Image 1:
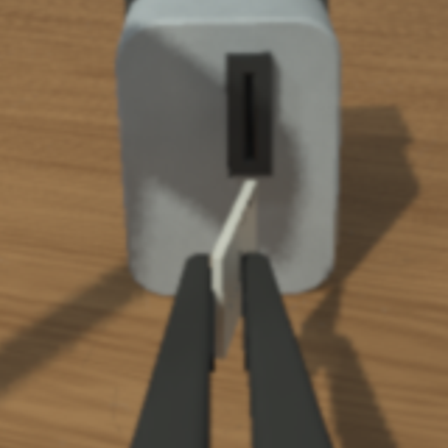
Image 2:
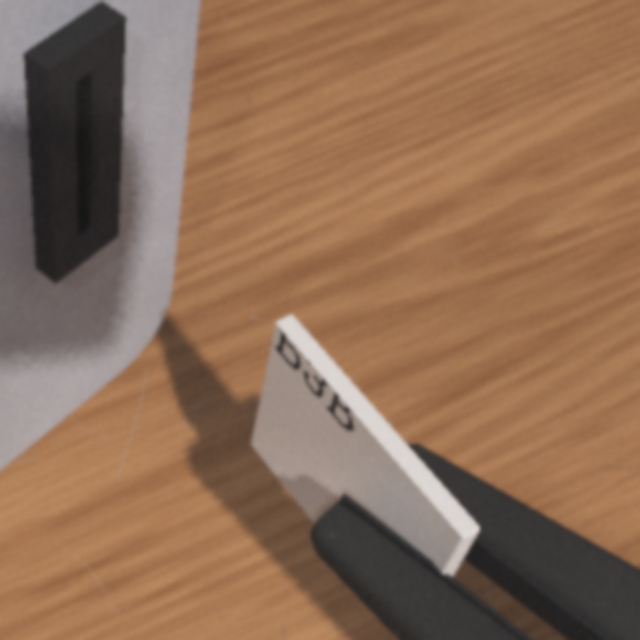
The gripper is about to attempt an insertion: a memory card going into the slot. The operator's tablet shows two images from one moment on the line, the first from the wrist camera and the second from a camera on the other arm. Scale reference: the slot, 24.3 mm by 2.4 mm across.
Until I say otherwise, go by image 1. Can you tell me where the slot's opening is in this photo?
(249, 118)

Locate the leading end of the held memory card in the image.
(251, 227)

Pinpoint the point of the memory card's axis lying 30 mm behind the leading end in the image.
(220, 303)

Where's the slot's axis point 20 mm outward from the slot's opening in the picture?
(252, 153)

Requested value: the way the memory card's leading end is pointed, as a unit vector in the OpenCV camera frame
[0.22, -0.32, 0.92]

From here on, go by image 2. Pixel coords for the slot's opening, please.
(87, 163)

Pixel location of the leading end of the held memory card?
(269, 383)

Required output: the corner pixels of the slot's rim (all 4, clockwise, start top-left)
(80, 84), (95, 73), (94, 230), (81, 240)

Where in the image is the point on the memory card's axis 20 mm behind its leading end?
(372, 506)

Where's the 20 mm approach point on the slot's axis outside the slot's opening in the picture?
(211, 253)

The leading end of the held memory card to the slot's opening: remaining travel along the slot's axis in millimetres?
31.5 mm

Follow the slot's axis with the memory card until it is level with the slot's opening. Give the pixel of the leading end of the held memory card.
(83, 242)

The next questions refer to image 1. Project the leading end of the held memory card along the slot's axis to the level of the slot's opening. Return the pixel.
(247, 163)

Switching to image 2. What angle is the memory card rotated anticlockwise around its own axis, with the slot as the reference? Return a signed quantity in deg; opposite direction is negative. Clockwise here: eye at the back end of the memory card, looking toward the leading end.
0

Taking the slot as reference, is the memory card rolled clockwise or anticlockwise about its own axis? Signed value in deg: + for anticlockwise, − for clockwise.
0

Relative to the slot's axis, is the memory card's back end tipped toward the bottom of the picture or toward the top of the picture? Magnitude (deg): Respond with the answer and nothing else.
Down, 11 degrees

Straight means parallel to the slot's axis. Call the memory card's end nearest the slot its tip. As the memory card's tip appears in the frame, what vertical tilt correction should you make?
Tip tilted down

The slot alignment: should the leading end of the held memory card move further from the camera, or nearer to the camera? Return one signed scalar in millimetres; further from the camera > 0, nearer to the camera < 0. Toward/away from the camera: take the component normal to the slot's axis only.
-10.2

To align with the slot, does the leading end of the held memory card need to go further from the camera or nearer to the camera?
Nearer

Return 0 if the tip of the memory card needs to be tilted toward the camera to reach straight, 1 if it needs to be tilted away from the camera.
0

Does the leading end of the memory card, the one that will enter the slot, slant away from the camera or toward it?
away
